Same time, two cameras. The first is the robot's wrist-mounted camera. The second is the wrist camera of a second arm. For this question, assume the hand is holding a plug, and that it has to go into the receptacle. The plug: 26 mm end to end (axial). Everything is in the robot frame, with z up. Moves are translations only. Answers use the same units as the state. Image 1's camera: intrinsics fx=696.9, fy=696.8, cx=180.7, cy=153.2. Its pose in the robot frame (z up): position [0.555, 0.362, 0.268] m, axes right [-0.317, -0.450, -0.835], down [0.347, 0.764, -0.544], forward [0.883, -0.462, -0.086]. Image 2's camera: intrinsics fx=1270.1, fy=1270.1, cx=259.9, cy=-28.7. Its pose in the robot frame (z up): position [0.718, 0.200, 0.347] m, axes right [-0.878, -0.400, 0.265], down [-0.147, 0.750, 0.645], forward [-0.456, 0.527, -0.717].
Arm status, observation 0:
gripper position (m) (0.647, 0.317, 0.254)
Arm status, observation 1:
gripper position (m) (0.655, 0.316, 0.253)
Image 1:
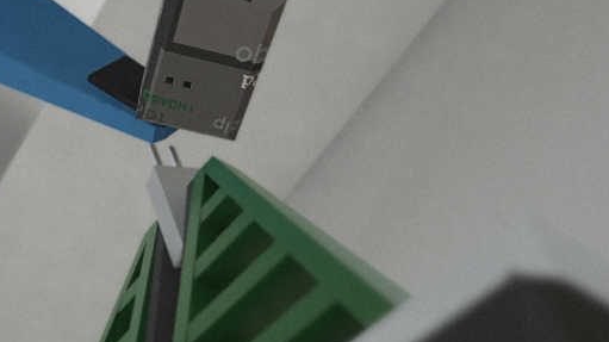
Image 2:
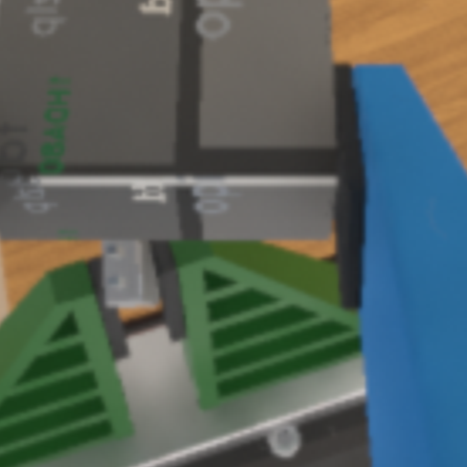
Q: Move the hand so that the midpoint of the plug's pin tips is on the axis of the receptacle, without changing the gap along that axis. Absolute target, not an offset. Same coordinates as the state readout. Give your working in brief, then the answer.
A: Now at (0.655, 0.316, 0.253)
Move by (-0.003, -0.002, -0.001)
x: 0.655 - 0.003 = 0.652
y: 0.316 - 0.002 = 0.314
z: 0.253 - 0.001 = 0.252
So: (0.652, 0.314, 0.252)
